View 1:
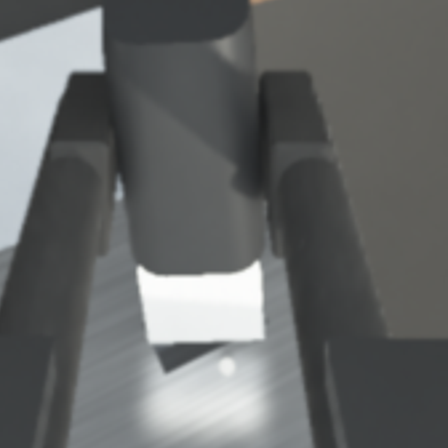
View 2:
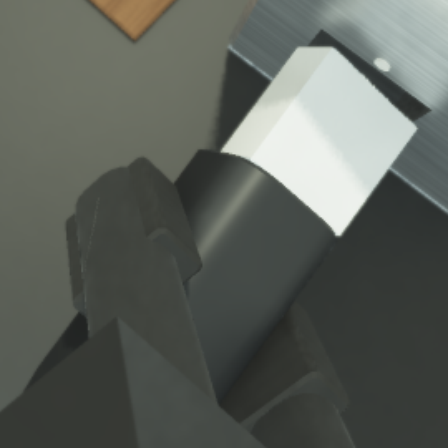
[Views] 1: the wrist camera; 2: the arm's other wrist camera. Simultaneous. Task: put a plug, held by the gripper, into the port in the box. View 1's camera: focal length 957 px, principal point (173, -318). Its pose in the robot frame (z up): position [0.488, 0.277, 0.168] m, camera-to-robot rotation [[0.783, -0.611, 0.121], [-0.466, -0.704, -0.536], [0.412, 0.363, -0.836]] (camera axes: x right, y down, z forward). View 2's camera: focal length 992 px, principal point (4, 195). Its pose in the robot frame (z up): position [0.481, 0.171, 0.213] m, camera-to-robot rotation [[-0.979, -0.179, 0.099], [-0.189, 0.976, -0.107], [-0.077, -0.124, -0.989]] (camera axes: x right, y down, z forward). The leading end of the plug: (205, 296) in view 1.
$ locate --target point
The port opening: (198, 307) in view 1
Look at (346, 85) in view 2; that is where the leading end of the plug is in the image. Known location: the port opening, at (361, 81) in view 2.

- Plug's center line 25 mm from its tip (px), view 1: (194, 182)
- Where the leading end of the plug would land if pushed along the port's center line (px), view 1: (205, 303)
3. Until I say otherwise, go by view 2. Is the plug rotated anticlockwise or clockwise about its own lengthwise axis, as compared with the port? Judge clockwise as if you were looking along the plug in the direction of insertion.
Clockwise
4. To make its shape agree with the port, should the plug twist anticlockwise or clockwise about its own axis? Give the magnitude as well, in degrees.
25° anticlockwise
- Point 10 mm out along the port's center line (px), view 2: (314, 141)
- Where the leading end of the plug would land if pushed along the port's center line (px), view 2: (353, 75)
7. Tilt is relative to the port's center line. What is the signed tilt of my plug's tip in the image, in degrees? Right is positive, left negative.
-2°
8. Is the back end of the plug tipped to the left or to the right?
right
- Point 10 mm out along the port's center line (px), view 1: (196, 262)
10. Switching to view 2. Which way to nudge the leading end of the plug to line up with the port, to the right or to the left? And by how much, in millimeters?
1.3 mm right
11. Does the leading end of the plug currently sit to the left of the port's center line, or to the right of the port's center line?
Left
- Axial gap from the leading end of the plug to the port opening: 1.6 mm
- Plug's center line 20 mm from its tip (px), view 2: (255, 208)
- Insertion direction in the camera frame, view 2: [0.63, -0.77, 0.05]
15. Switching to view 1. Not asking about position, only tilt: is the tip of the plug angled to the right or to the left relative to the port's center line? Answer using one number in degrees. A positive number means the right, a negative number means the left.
2
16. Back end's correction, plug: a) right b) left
a
